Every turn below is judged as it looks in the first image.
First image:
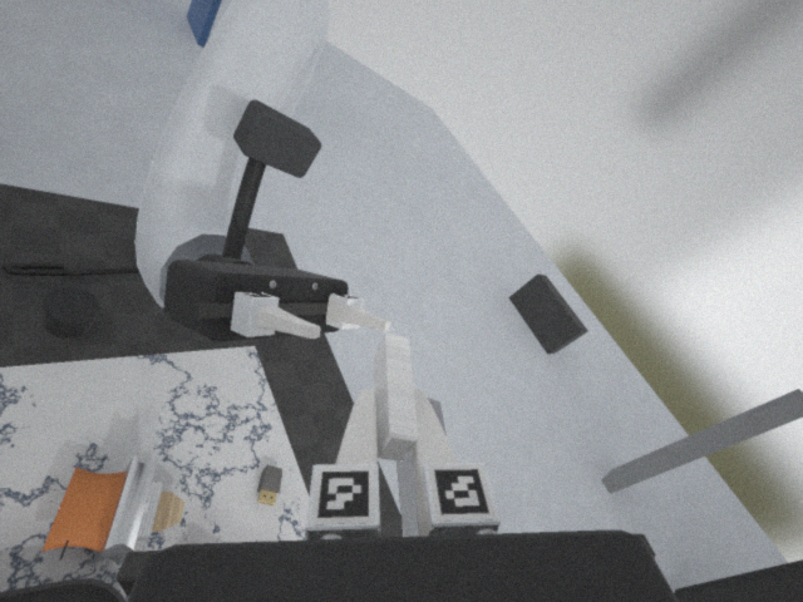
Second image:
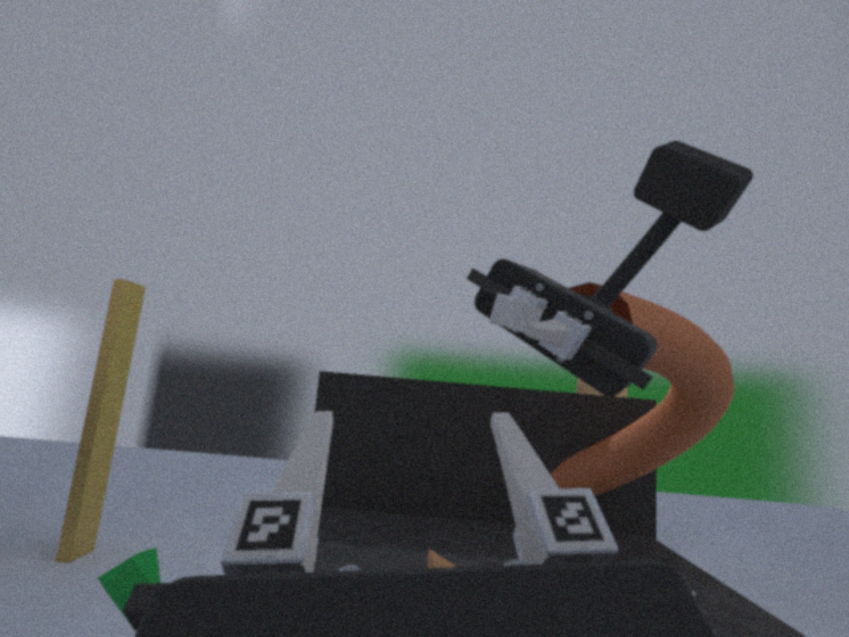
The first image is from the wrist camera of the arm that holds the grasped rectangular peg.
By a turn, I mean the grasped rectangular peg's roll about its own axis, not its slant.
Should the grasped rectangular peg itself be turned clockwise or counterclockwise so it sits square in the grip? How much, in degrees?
counterclockwise, 16°
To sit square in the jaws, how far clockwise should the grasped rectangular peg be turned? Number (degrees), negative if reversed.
-16
